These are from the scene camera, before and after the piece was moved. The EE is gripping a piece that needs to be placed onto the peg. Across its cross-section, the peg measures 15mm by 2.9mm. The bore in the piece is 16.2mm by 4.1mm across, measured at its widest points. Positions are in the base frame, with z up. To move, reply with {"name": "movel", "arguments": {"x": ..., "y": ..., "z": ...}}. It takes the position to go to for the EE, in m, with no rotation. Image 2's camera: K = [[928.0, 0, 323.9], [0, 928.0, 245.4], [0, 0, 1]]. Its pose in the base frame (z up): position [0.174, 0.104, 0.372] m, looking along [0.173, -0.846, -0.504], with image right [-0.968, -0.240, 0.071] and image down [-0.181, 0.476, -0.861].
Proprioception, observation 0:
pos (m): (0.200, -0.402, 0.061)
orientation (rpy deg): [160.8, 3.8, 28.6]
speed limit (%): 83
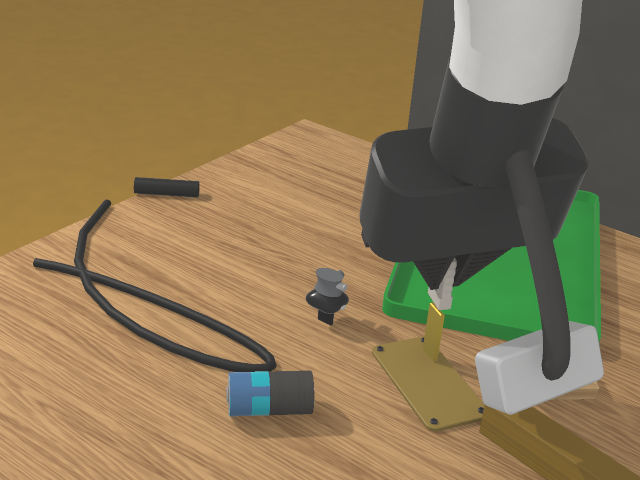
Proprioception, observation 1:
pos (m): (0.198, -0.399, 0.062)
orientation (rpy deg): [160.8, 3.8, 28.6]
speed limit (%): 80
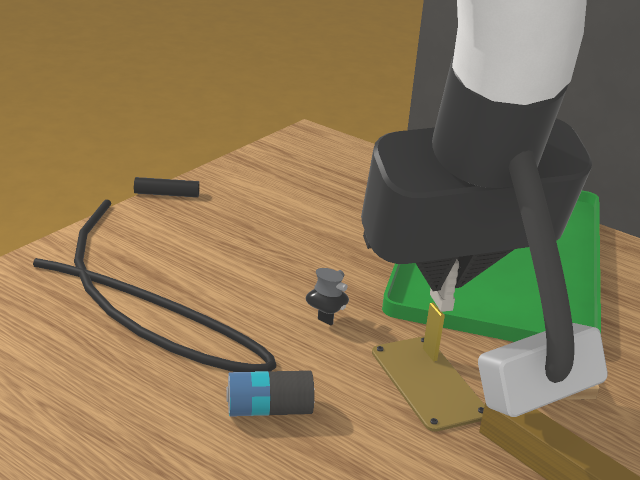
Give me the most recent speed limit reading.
80%
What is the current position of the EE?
(0.198, -0.399, 0.062)
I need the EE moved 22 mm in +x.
{"name": "movel", "arguments": {"x": 0.220, "y": -0.399, "z": 0.062}}
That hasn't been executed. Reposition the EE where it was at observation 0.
{"name": "movel", "arguments": {"x": 0.200, "y": -0.402, "z": 0.061}}
